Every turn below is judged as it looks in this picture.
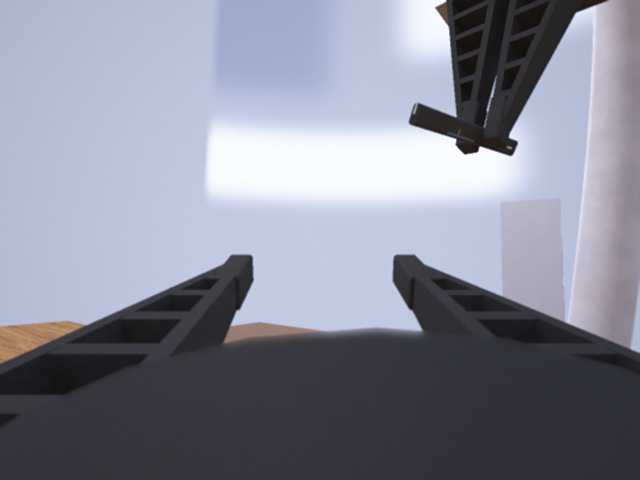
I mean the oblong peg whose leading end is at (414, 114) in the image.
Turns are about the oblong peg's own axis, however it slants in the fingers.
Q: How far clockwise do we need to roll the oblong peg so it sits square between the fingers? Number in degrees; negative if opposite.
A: -22.1
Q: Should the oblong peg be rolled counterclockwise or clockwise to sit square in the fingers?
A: counterclockwise
